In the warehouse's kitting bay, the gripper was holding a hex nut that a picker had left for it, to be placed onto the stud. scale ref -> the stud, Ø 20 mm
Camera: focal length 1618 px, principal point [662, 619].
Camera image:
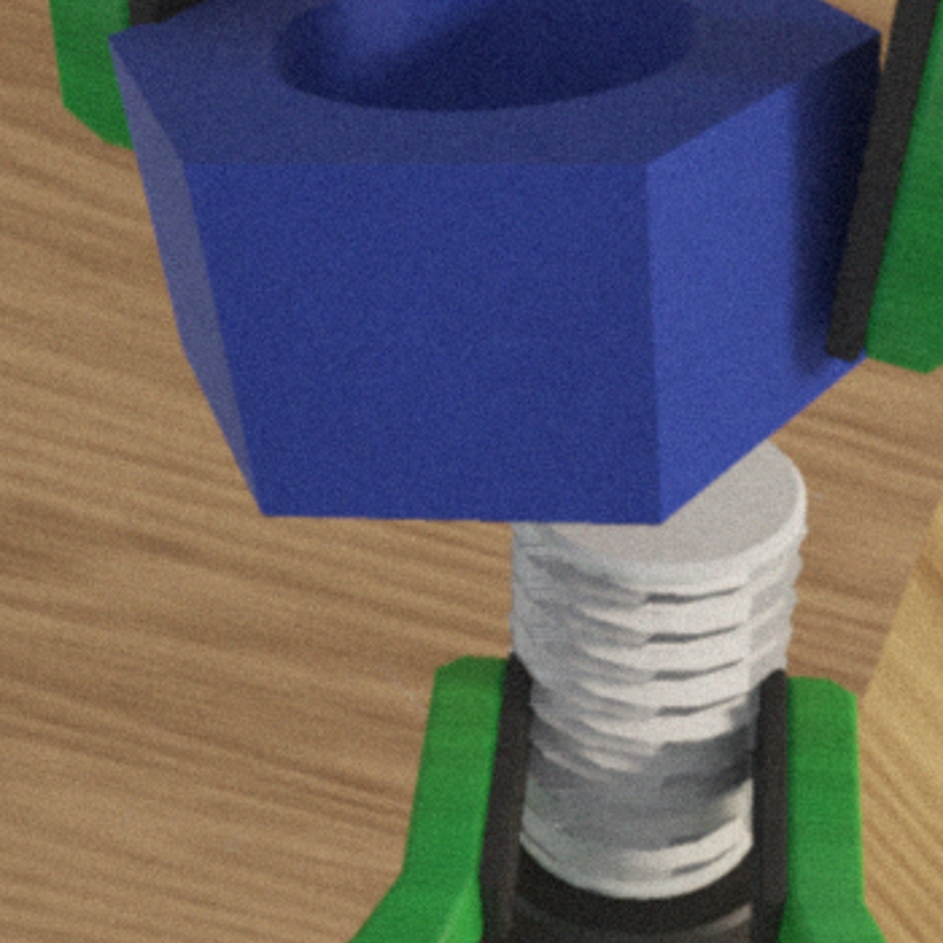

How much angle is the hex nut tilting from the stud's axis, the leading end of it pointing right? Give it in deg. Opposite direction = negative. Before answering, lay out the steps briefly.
Leading end at [518, 357]
10 mm back along its center line: [500, 177]
If it were straight, that would be at [519, 180]
The difference has a component of 20.5 px left
At about 20.29 px/mm, that's 20.5 / 20.29 = 1.0 mm
Its tail end leans asin(1.0 / 10) = 6° that way, so its leading end points right
Answer: 6
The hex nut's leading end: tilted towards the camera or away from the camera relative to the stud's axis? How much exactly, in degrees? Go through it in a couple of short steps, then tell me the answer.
If it were straight, the hex nut would be seen about 59° from end-on
It's seen about 62° from end-on
Its tail end leans 62 - 59 = 3° away from the camera, so its leading end points towards the camera
Answer: towards, 3°
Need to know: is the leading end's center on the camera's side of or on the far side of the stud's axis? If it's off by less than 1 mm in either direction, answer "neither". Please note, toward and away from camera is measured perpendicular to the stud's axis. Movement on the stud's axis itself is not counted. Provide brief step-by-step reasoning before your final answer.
Leading end at [518, 357], stud at [660, 479]
Gap along the axis ≈ 15.4 mm
Pushed straight on, it lands at [515, 583]
Its miss has a component of 111.3 px towards the camera
Scale that way ≈ 9.56 px/mm
Offset = 111.3 / 9.56 = 11.6 mm
Answer: camera's side
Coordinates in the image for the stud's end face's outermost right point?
[798, 486]
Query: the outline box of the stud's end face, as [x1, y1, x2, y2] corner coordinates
[521, 404, 798, 564]
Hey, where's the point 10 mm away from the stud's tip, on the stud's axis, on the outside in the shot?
[671, 344]
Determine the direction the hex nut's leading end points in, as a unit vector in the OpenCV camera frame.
[0.04, 0.80, 0.60]
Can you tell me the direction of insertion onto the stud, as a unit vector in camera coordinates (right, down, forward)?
[-0.07, 0.77, 0.64]
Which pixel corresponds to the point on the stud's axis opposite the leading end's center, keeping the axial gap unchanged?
[677, 264]
